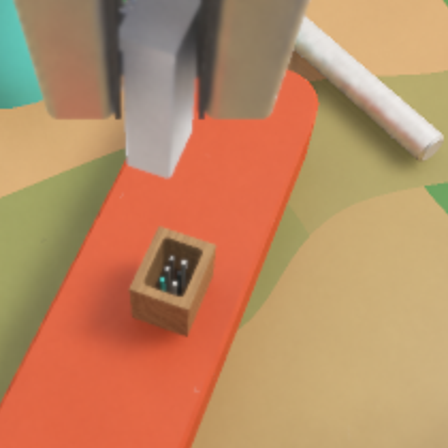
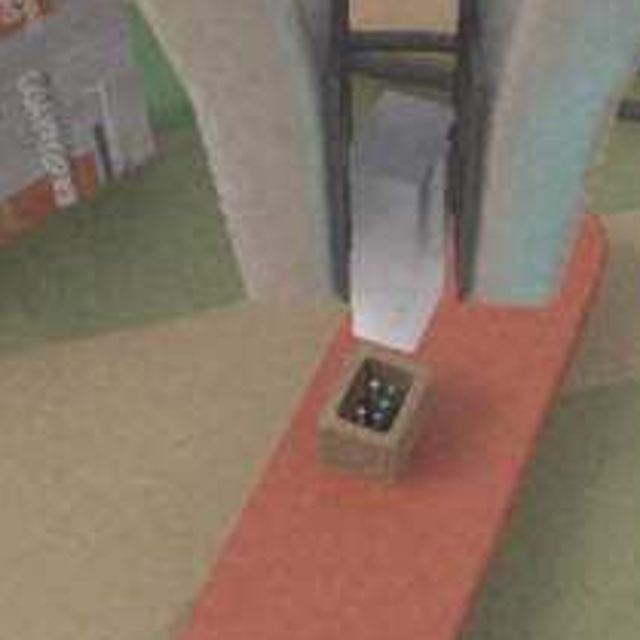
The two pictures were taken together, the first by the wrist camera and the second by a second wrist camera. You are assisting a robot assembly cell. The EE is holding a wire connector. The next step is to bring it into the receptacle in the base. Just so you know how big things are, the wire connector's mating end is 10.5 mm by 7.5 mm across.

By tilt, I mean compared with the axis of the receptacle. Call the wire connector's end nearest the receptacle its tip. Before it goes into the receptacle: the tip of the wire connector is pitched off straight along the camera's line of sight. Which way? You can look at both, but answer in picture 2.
Toward the lens
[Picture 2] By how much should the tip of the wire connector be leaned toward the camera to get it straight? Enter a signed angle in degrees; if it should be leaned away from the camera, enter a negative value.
-2°
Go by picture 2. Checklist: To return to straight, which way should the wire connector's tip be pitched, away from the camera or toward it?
The tip should be pitched 2° away from the camera.
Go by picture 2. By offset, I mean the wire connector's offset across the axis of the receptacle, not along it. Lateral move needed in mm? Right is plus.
-2.5 mm
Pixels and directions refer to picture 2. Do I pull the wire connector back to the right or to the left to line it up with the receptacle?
left
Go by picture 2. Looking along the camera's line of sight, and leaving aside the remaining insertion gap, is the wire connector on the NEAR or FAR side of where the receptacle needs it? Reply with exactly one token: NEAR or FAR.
NEAR
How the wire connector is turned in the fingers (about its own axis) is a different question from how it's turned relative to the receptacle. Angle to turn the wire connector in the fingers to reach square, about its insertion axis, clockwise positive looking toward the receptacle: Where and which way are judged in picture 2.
-22°
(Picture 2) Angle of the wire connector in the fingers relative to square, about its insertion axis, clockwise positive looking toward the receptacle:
+22°
